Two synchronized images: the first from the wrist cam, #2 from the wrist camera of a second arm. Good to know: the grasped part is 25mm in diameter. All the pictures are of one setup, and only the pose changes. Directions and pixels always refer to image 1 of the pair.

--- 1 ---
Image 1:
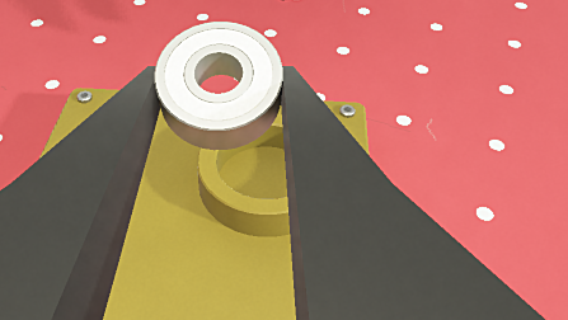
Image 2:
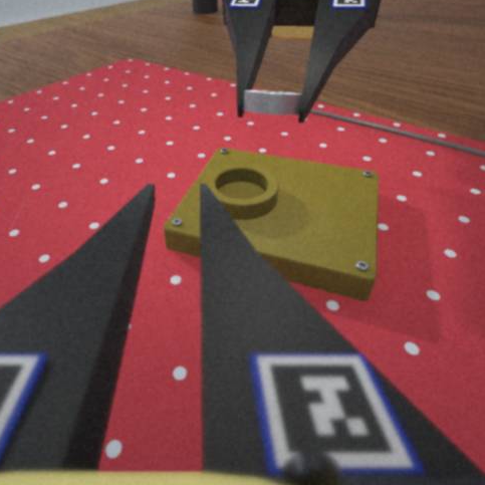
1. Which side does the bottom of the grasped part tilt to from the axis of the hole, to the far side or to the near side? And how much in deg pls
20° to the far side
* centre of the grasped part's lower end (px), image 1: [220, 94]
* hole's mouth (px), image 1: [266, 158]

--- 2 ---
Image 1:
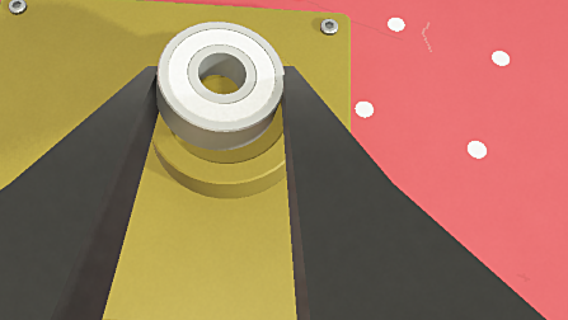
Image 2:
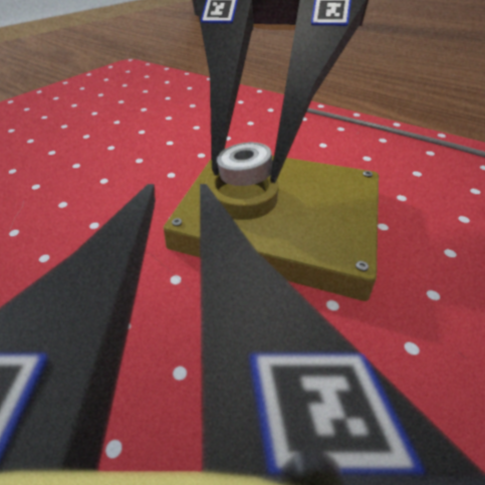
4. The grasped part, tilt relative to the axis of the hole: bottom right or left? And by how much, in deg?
9° left
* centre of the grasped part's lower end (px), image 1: [217, 94]
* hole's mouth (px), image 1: [228, 106]

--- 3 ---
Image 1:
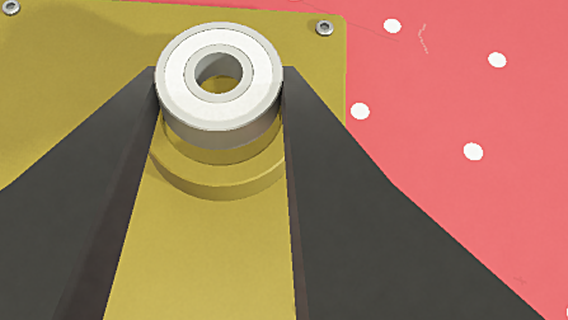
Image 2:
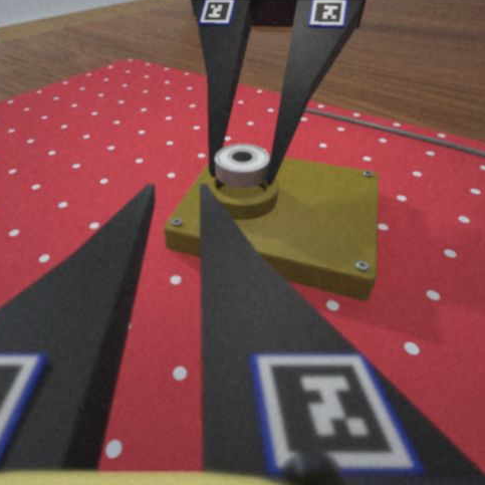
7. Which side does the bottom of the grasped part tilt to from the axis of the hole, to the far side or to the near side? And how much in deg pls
0°
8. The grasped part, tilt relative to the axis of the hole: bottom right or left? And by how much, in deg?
0°
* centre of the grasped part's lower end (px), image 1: [220, 94]
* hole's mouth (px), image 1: [222, 108]
